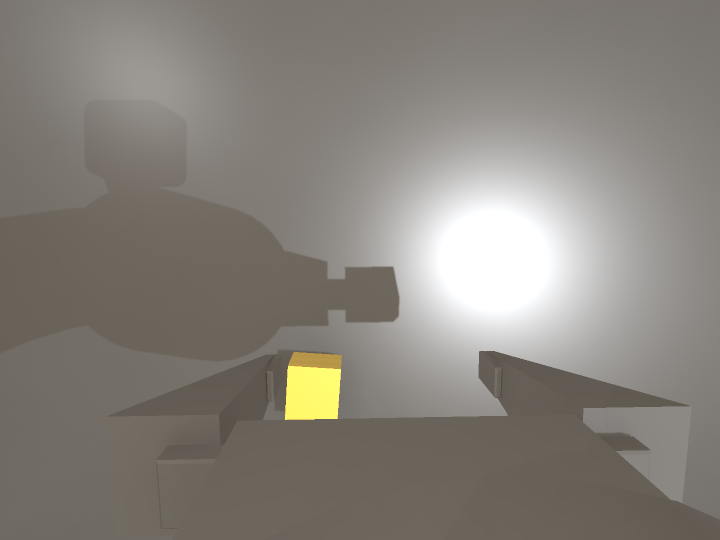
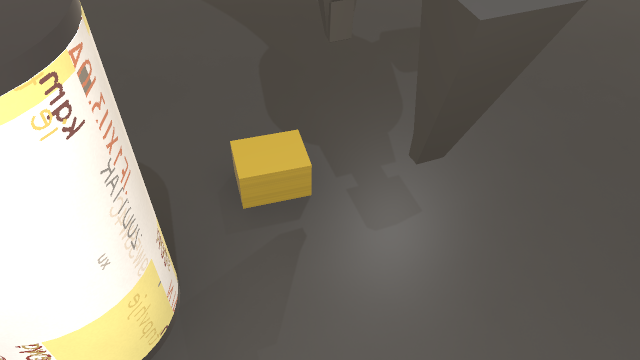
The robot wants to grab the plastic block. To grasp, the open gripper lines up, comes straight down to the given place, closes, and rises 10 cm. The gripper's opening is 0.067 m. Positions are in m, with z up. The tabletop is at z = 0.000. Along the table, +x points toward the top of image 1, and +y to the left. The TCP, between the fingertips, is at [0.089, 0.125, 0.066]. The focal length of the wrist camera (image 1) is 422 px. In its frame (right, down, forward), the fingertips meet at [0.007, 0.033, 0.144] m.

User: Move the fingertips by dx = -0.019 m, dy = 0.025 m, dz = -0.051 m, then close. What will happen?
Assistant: It's held firmly, and lifts cleanly.
